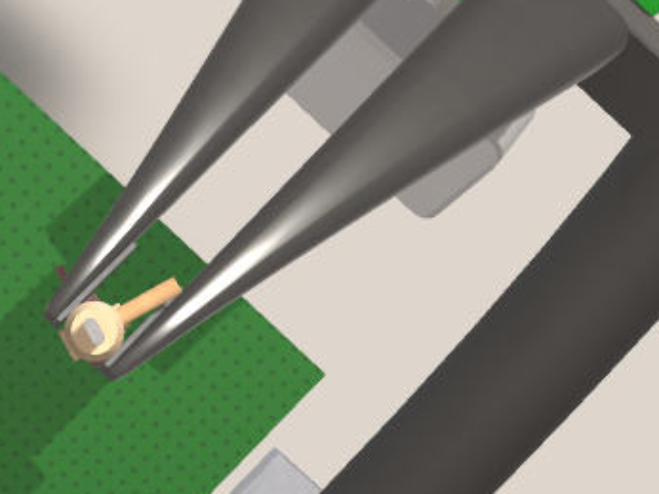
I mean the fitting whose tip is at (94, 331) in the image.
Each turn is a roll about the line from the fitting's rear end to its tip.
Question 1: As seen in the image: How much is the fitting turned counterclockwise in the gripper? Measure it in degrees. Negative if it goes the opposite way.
-17
